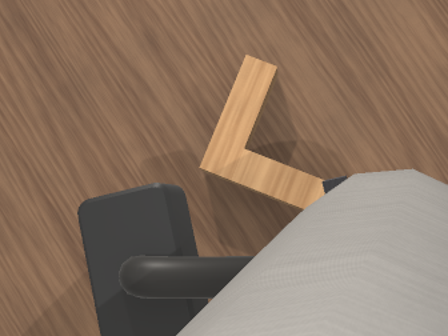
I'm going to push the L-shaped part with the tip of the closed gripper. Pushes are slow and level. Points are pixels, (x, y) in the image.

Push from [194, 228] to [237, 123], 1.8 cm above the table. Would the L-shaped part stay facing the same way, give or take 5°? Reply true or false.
false
